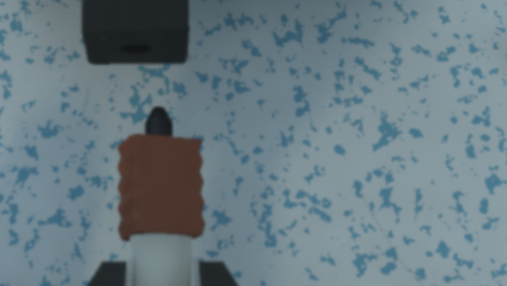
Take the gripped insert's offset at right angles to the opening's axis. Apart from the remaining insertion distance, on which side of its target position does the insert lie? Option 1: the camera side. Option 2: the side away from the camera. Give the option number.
2
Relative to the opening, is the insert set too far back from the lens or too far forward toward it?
Too far back from the lens, 2.3 mm.
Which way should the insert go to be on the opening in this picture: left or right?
left
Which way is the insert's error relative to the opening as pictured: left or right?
Right
